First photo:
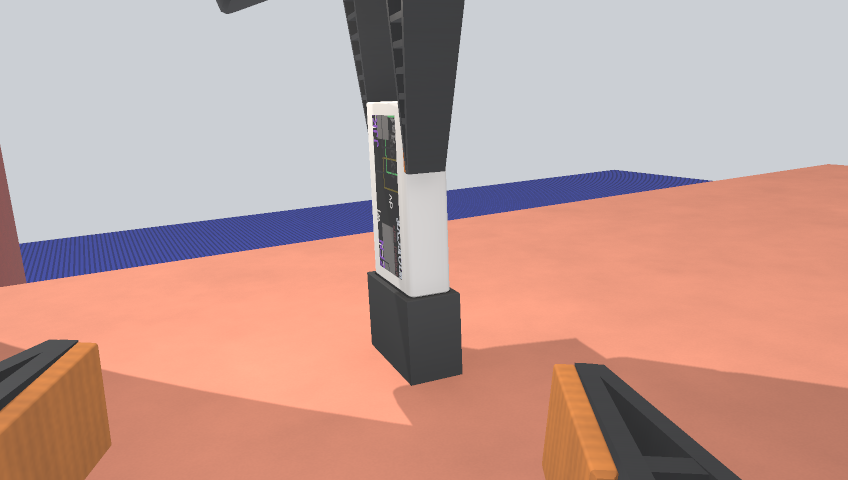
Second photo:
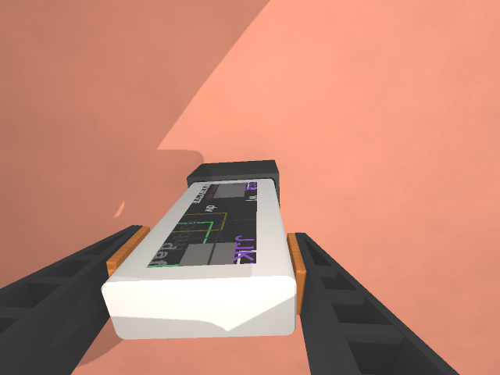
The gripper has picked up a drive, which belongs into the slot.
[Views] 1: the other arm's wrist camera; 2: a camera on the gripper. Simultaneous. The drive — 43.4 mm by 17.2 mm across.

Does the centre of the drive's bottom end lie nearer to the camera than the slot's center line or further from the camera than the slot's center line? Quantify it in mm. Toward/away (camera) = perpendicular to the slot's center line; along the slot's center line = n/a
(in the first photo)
0 mm

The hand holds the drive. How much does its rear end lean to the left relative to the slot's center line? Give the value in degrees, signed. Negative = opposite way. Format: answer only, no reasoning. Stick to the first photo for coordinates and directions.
0

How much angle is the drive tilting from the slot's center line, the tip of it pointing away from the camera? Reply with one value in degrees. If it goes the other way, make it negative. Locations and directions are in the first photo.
0

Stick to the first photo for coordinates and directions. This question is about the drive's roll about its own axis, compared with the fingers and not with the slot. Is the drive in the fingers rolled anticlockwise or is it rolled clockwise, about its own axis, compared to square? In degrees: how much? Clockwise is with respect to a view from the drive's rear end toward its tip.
6° anticlockwise
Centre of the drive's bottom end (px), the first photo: x=410, y=281
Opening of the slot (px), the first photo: x=410, y=281
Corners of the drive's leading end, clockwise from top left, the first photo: x=375, y=271, x=409, y=267, x=450, y=291, x=411, y=297
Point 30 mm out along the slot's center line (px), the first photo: x=406, y=210
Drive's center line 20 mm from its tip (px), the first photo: x=408, y=234
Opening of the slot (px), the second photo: x=234, y=195
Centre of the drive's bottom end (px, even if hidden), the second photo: x=233, y=195
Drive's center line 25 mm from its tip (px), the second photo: x=227, y=216
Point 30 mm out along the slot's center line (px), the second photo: x=226, y=221
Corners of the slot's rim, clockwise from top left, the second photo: x=190, y=181, x=275, y=176, x=276, y=209, x=195, y=213
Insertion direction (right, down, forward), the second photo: [0.02, -0.32, 0.95]
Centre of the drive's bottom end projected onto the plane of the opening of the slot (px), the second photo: x=233, y=195
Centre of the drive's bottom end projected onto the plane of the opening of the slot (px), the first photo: x=410, y=281
